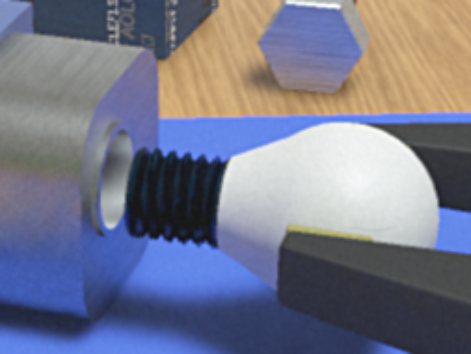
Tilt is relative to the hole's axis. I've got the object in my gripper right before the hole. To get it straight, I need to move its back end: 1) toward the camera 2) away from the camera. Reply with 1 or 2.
1
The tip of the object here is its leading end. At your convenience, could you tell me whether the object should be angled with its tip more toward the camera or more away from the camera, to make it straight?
Away
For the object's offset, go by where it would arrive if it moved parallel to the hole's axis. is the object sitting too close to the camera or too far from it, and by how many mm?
too close to the camera, 4.5 mm
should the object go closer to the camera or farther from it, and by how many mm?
farther from the camera, 4.5 mm
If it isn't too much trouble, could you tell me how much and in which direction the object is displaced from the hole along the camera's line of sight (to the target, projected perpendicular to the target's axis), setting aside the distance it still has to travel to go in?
4.5 mm toward the camera
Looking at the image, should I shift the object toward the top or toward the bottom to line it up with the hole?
Shift it toward the top of the image.
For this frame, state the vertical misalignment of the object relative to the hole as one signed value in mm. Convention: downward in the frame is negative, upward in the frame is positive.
-1.7 mm
